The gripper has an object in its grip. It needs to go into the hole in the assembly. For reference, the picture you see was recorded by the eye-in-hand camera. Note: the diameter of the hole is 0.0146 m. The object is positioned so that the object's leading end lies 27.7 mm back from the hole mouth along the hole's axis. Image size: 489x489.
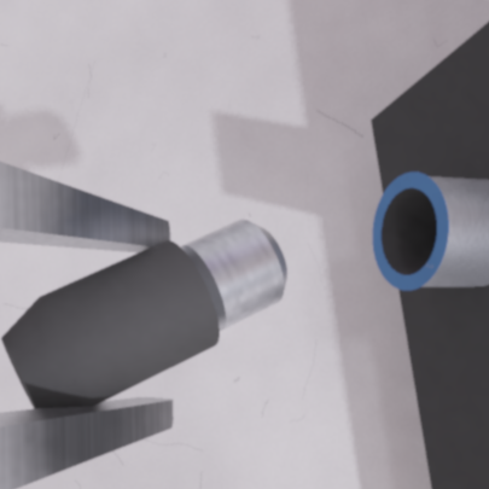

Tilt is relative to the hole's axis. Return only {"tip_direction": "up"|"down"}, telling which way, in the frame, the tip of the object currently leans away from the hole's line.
{"tip_direction": "up"}

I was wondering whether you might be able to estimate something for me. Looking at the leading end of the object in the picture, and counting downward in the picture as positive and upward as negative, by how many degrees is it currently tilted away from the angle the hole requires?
-23°

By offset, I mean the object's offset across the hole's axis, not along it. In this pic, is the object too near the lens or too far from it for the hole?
Too near

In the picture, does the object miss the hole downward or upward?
It misses downward in the picture.

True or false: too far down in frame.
True

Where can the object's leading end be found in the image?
[269, 256]

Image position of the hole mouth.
[407, 231]

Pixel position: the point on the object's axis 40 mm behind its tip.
[25, 370]

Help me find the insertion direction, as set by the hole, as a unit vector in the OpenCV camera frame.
[0.95, -0.02, 0.32]

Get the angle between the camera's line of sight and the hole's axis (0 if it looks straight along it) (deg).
52°

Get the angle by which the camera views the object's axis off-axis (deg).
66°

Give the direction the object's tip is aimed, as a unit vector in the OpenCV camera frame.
[0.87, -0.42, 0.25]

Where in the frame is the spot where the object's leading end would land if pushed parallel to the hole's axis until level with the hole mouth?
[420, 257]

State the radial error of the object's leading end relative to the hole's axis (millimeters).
5.6 mm
